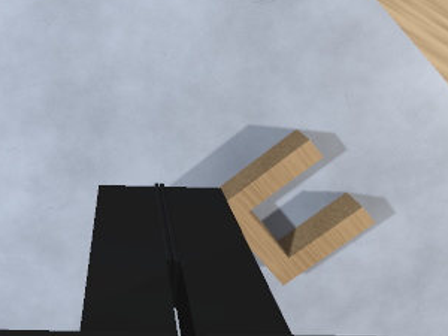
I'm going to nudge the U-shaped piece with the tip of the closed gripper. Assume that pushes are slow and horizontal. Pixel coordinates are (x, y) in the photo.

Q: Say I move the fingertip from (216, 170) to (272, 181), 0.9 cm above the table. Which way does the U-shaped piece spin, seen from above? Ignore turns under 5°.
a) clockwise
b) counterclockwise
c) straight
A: a
